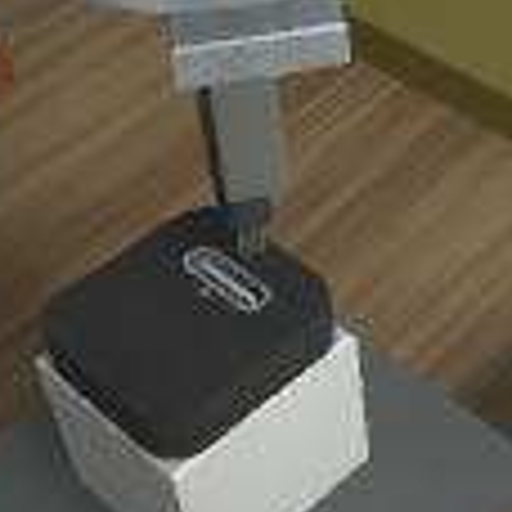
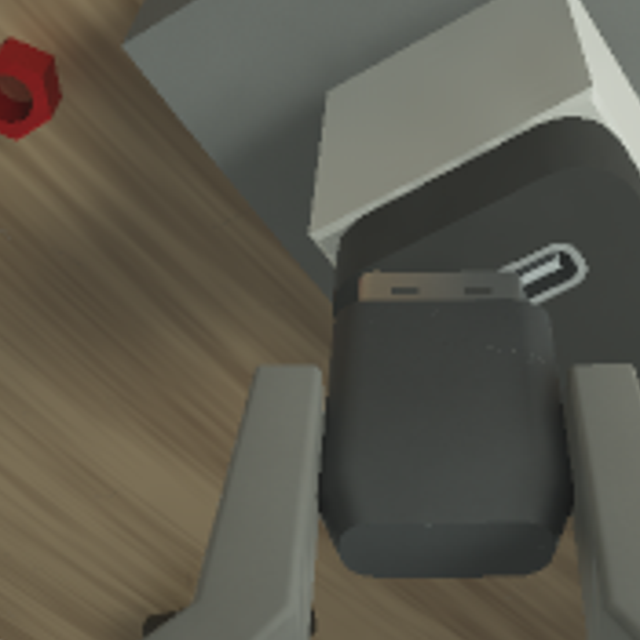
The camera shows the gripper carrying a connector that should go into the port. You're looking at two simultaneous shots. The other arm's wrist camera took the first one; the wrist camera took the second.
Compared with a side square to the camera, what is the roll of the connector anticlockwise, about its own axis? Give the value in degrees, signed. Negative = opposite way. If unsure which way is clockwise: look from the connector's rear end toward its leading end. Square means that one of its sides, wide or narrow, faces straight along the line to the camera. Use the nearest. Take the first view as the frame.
3

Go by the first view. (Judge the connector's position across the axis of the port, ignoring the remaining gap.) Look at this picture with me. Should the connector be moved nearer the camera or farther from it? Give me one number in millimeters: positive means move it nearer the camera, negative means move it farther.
+8 mm

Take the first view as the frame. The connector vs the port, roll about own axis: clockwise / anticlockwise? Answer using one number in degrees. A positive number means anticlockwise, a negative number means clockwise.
-32

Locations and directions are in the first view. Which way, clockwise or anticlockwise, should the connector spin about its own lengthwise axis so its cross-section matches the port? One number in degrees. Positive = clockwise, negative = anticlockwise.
-32
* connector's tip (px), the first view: (246, 222)
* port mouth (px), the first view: (226, 278)
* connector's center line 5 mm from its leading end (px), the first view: (243, 203)
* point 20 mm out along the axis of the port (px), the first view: (211, 204)
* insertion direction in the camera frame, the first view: [-0.03, 0.72, 0.69]
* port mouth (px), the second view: (505, 293)
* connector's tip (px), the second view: (440, 286)
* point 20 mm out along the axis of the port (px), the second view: (516, 402)
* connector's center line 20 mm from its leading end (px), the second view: (443, 401)
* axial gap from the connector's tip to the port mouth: 6 mm
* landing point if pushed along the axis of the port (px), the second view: (439, 256)
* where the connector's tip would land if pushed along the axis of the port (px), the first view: (250, 243)
